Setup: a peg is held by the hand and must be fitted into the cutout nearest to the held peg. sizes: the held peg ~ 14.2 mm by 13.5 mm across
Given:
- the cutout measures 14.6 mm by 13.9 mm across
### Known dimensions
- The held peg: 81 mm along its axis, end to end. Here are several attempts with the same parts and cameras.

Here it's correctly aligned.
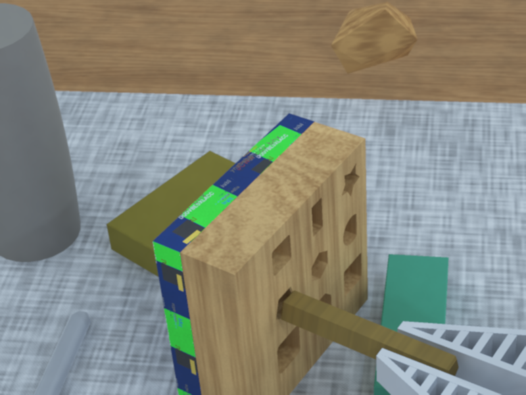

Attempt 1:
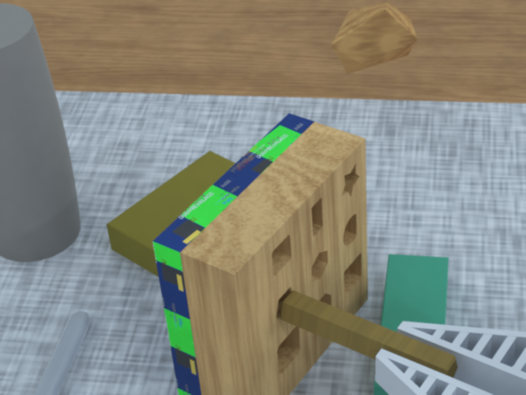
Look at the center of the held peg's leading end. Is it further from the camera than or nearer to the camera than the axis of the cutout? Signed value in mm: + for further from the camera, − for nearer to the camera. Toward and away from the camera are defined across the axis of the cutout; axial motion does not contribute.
0
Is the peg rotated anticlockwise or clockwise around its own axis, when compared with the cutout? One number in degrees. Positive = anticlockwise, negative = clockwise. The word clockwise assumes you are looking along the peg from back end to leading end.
0
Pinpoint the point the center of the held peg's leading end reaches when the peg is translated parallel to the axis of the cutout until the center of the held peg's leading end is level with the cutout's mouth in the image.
[285, 304]
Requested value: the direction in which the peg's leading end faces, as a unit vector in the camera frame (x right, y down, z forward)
[-0.83, -0.31, 0.47]
